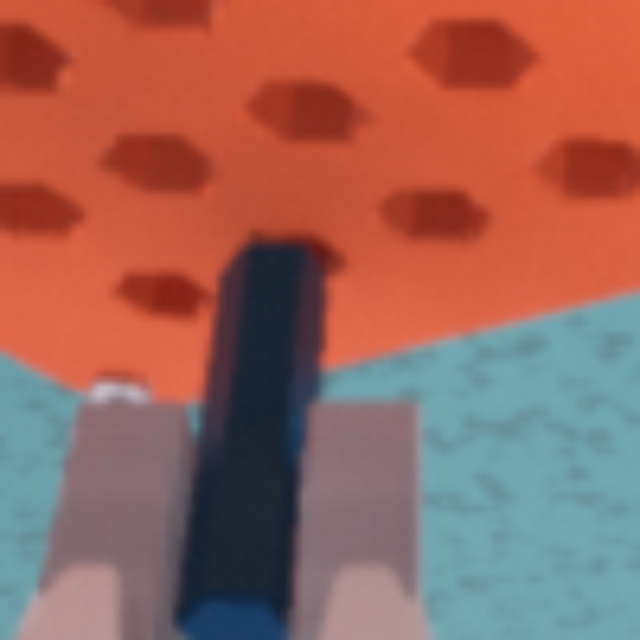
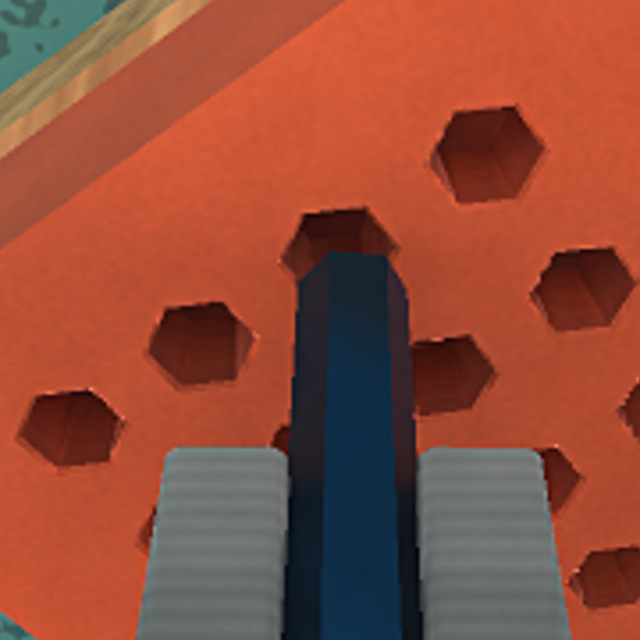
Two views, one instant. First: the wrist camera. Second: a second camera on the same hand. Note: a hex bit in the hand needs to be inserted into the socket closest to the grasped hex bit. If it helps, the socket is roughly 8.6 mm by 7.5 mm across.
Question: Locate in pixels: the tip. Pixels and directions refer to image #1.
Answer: [275, 270]
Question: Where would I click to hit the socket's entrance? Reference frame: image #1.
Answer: [291, 260]
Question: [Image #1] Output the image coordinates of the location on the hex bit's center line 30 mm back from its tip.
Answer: [236, 627]
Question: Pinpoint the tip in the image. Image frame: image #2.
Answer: [352, 282]
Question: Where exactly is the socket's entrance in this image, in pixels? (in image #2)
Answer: [339, 256]
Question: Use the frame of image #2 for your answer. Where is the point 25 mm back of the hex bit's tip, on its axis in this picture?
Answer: [353, 608]
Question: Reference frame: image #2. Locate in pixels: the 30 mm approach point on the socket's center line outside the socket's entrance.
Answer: [385, 563]
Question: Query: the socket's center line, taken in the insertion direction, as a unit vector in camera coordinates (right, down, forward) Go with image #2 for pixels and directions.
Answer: [-0.07, -0.43, 0.90]
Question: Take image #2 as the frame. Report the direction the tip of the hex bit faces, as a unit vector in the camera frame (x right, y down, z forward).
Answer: [0.01, -0.65, 0.76]
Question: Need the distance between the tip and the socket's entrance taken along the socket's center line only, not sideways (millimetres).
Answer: 1.6 mm
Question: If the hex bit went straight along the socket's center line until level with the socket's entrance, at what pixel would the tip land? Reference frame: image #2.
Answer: [350, 270]
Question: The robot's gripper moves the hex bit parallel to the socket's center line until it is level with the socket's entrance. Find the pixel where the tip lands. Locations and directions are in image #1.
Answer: [278, 250]
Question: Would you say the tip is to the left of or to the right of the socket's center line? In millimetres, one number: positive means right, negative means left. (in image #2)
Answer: 0.7
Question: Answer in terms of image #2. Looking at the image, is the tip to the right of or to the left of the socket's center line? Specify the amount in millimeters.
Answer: Right, 0.7 mm
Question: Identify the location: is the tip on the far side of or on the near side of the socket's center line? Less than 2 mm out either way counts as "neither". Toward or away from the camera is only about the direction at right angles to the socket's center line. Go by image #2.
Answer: neither
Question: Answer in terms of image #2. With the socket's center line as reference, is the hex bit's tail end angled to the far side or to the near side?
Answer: Far side
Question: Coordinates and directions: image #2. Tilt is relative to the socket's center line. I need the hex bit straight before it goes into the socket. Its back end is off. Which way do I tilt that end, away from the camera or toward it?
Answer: Toward the camera.
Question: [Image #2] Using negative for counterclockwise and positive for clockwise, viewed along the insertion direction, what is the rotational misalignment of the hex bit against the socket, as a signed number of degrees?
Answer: +11°
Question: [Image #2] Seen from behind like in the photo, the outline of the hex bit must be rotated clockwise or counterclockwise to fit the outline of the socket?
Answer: counterclockwise
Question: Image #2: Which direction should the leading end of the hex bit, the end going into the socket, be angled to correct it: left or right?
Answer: left
